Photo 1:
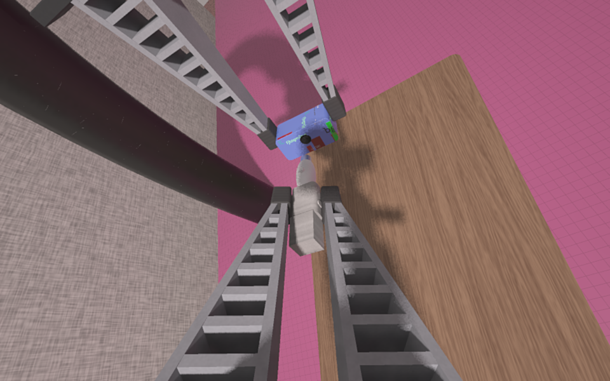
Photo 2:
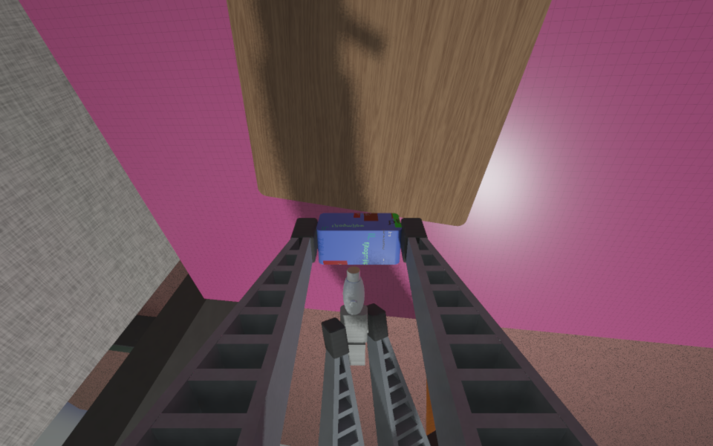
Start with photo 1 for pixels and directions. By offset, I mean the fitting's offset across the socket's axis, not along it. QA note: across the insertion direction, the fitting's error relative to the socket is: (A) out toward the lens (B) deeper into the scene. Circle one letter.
B

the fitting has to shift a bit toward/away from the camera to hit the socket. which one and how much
toward, 5.1 mm
